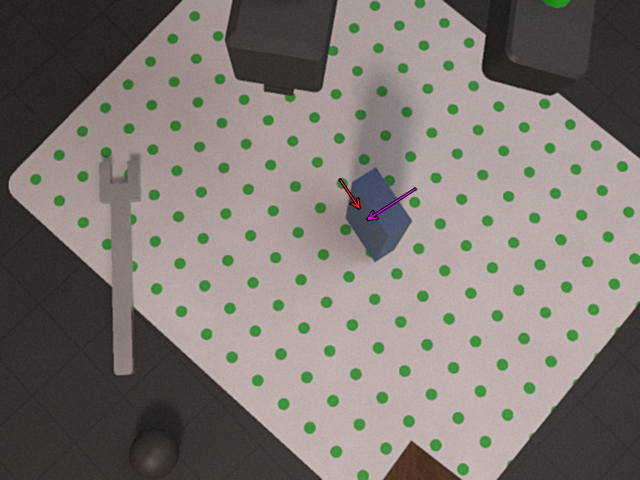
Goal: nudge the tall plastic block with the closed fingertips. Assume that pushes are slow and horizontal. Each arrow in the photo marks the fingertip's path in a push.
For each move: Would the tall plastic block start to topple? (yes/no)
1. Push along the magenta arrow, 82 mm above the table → yes
